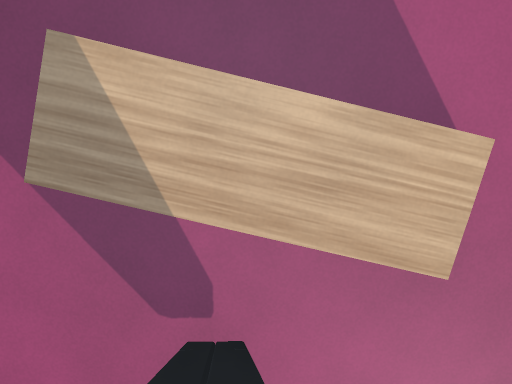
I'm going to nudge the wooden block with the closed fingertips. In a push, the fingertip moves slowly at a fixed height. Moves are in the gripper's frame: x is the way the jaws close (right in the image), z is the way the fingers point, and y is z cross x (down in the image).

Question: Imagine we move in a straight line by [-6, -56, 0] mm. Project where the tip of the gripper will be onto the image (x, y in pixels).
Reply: [182, 127]

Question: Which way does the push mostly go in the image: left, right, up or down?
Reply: up

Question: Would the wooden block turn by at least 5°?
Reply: Yes
